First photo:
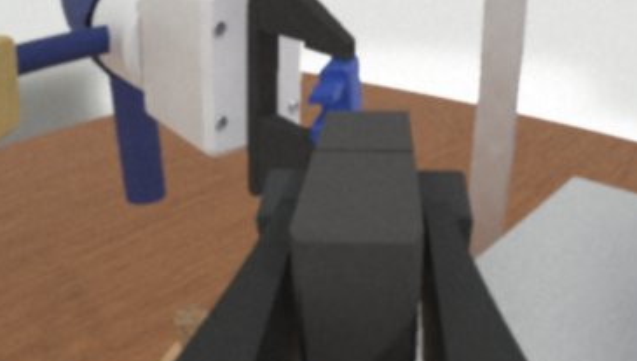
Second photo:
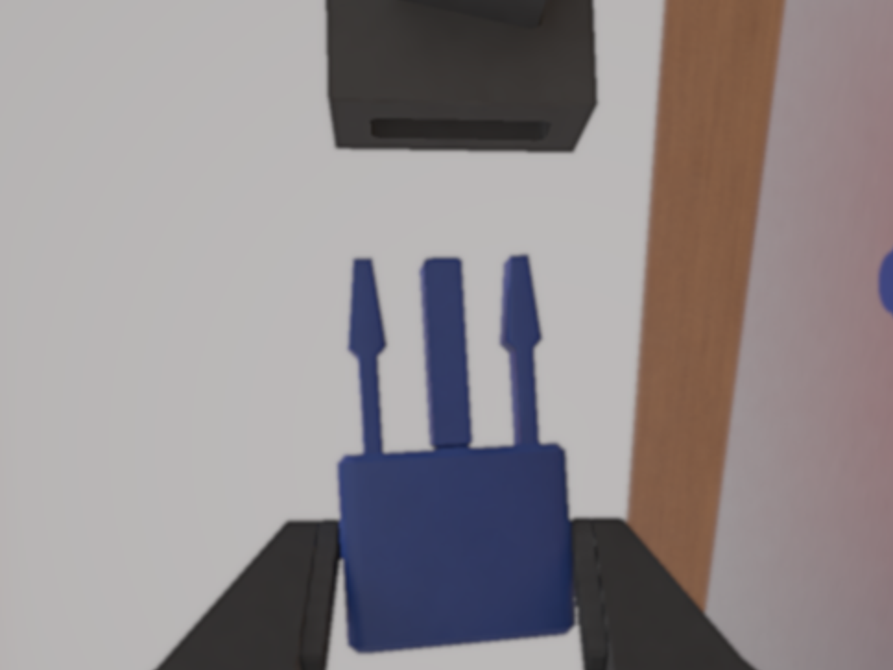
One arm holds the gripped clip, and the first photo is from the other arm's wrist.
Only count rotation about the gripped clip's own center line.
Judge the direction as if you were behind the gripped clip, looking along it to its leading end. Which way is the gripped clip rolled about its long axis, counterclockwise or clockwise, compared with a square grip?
clockwise
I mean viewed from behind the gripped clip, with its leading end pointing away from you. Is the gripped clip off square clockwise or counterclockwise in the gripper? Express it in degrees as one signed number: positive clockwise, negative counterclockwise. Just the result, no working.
7
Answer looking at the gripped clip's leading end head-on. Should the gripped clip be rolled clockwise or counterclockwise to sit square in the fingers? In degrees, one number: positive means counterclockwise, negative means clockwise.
-7
